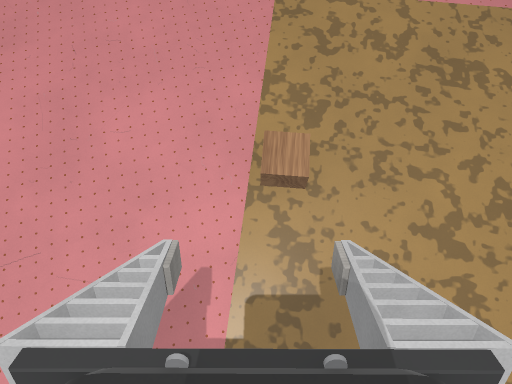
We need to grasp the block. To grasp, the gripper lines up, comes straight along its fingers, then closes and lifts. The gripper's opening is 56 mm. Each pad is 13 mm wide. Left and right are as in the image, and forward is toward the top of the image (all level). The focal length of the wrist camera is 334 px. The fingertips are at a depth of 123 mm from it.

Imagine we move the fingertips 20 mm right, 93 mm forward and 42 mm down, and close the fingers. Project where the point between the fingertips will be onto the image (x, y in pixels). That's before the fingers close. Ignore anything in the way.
(290, 113)

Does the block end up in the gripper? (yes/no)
no
